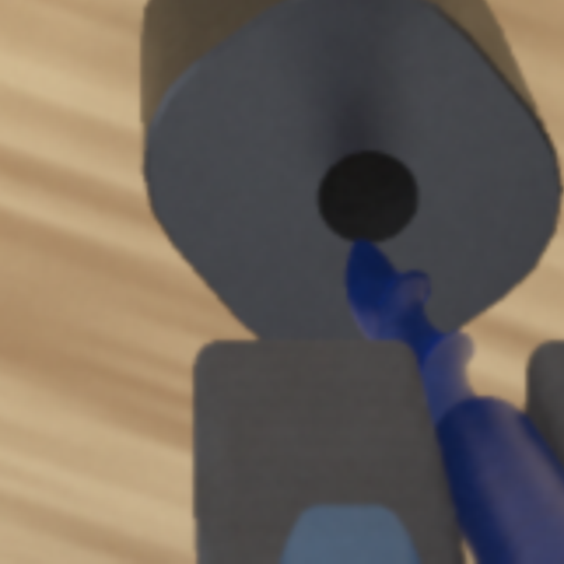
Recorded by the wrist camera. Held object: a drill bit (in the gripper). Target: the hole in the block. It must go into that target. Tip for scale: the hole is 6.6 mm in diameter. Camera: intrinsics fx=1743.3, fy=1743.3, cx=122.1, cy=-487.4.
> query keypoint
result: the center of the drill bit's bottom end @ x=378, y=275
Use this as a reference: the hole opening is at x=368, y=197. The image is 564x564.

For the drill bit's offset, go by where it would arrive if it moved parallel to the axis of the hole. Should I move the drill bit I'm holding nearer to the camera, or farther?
I should move it nearer.
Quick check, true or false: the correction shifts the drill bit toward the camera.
True
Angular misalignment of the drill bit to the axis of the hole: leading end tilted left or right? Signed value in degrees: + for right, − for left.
-5
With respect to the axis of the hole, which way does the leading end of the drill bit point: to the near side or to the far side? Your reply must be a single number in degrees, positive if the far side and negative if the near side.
+20
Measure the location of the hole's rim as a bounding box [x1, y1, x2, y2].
[317, 150, 419, 244]
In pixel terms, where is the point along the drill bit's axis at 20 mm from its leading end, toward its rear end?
x=438, y=376
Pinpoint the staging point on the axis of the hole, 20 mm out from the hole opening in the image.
x=420, y=413
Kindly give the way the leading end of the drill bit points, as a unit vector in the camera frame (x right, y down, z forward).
[0.00, 0.18, 0.98]
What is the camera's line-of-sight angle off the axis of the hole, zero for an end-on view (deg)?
33°
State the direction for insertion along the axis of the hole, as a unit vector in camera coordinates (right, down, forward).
[0.00, -0.18, 0.98]
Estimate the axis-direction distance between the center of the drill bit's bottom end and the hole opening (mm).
5 mm
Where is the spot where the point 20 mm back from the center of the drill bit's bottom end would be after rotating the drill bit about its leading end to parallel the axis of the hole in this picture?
x=436, y=521
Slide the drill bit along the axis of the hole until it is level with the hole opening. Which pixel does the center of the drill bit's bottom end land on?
x=367, y=226
